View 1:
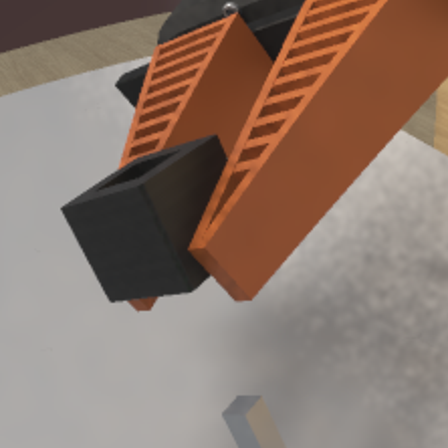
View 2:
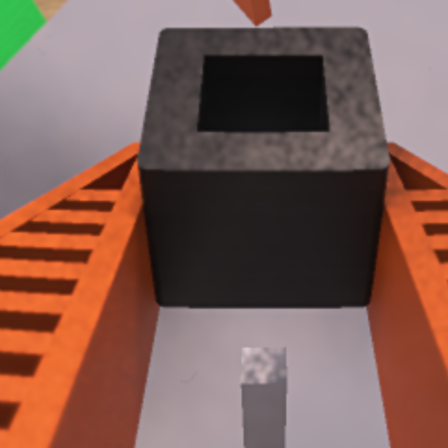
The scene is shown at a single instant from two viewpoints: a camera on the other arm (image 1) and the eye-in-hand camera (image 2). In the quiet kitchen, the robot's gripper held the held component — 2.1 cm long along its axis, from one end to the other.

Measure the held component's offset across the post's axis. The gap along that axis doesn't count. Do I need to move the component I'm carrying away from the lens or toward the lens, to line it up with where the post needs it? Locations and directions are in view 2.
I need to move it away from the lens.
